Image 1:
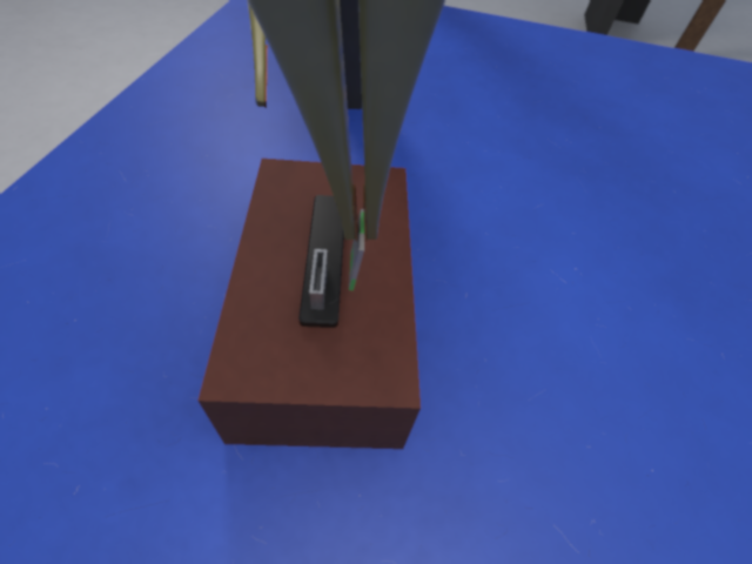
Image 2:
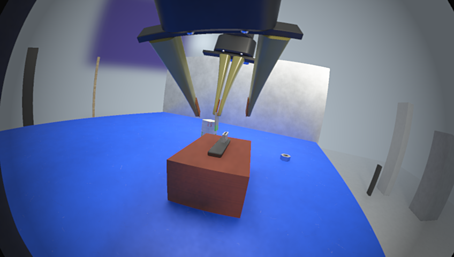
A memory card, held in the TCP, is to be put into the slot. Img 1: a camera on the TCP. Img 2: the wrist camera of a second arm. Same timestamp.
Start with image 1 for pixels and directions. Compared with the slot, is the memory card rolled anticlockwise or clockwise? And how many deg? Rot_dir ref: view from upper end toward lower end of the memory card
0°
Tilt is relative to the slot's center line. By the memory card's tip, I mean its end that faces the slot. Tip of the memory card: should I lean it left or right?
Right.
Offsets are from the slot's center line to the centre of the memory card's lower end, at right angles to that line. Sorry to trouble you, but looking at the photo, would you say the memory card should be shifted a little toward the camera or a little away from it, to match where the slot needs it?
away
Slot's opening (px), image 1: (318, 270)
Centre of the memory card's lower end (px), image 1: (351, 270)
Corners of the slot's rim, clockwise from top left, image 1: (317, 251), (323, 251), (319, 290), (313, 290)
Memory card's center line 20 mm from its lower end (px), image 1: (358, 245)
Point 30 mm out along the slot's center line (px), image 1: (317, 228)
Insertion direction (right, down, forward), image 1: [-0.08, 0.61, 0.79]
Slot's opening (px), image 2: (225, 133)
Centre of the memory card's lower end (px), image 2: (216, 130)
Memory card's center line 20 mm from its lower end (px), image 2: (216, 119)
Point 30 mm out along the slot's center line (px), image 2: (227, 116)
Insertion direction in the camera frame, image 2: [-0.14, 0.97, 0.20]
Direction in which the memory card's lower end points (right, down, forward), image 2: [-0.04, 0.99, 0.13]
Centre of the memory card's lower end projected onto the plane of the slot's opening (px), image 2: (216, 131)
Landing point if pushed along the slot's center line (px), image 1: (351, 273)
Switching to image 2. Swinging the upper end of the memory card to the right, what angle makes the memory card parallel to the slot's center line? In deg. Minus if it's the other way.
6
